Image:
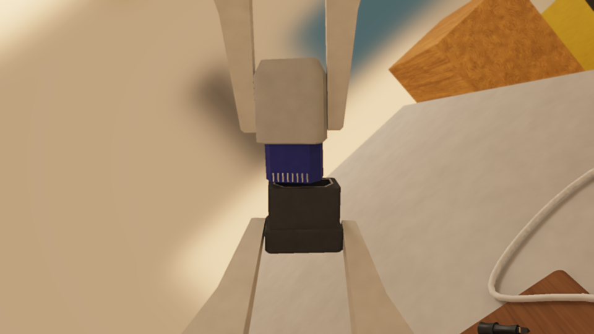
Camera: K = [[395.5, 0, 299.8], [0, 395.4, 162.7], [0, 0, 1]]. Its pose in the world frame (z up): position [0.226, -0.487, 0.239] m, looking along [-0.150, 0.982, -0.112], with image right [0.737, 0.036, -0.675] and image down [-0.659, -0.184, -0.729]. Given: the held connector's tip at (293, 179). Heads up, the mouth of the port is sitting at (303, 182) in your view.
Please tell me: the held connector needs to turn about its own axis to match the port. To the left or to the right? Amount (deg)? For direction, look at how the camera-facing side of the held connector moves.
right, 15°

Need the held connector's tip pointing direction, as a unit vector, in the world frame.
[-0.66, 0.01, -0.76]

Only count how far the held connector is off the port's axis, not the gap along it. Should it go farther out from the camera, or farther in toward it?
Farther out from the camera, 3.1 mm.

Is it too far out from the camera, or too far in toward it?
Too far in toward the camera, 3.1 mm.

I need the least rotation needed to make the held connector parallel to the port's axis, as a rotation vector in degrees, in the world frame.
[0, 2, 0]

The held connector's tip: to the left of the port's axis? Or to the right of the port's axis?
left

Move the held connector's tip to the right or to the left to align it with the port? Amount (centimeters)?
right, 0.39 cm
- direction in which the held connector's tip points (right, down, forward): [0.03, 0.98, 0.19]
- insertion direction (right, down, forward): [0.00, 0.98, 0.18]
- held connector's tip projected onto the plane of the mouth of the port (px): (293, 184)
